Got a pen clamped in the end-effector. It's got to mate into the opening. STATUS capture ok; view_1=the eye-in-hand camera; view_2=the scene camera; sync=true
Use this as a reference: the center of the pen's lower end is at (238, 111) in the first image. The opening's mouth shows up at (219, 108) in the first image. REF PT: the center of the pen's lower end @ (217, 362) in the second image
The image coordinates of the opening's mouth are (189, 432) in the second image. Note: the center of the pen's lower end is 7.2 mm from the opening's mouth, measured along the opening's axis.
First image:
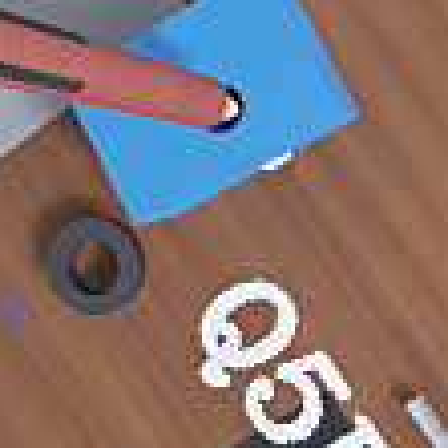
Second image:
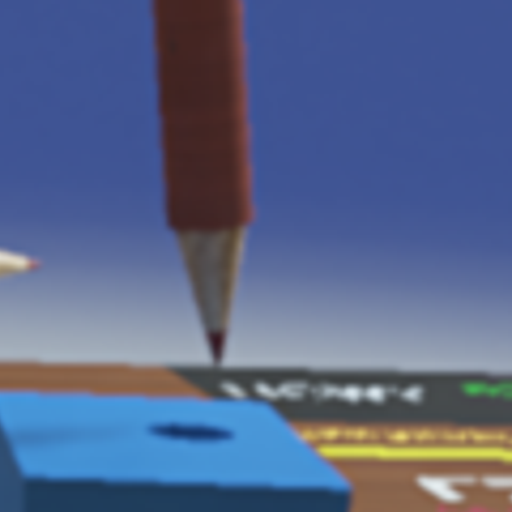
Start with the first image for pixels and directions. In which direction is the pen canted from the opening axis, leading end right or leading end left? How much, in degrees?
right, 10 degrees

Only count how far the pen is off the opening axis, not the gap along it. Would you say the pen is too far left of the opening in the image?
No

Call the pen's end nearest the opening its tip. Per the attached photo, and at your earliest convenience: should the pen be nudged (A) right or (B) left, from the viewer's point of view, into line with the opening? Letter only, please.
B

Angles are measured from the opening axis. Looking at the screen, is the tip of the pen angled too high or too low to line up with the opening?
Too low

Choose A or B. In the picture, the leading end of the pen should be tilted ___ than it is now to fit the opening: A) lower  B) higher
B
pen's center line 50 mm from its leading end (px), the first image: (114, 78)
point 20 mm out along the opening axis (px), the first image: (195, 105)
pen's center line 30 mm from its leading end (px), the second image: (202, 96)
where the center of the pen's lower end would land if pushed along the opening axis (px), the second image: (213, 425)
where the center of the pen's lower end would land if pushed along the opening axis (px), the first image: (245, 112)
